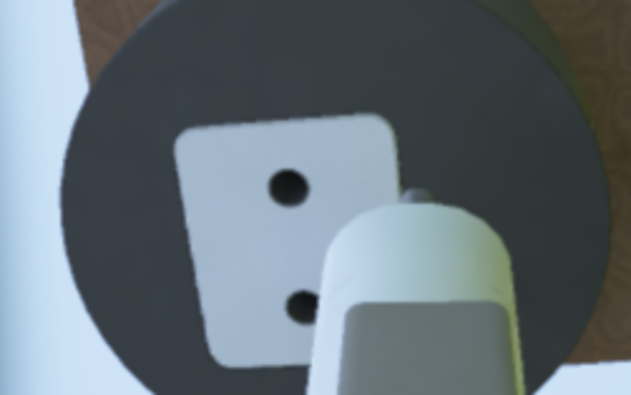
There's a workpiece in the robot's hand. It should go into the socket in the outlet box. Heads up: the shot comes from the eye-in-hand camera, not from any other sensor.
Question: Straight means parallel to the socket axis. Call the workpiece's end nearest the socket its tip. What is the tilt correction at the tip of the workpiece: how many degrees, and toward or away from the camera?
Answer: 6° away from the camera
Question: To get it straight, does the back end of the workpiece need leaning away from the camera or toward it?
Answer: Toward the camera
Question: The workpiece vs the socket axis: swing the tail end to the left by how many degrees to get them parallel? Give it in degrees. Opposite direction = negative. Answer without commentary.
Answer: 2
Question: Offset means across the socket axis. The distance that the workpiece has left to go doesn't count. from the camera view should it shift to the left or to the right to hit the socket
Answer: to the left
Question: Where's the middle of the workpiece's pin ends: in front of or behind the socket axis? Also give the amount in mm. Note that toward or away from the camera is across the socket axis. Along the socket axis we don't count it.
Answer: in front, 4.8 mm
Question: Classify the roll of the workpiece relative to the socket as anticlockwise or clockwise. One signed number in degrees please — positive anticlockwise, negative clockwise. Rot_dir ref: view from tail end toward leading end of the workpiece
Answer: -8
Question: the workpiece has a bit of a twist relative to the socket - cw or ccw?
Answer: cw
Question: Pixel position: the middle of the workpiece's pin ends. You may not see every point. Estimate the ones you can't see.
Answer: [413, 262]
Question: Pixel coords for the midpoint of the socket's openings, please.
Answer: [297, 249]
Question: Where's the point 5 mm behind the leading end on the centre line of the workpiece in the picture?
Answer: [413, 282]
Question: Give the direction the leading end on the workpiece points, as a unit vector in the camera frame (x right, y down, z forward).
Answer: [0.08, -0.47, 0.88]
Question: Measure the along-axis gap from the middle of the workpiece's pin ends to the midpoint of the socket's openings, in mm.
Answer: 7.2 mm
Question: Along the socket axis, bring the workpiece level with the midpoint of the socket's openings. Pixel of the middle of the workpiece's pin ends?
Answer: [415, 238]
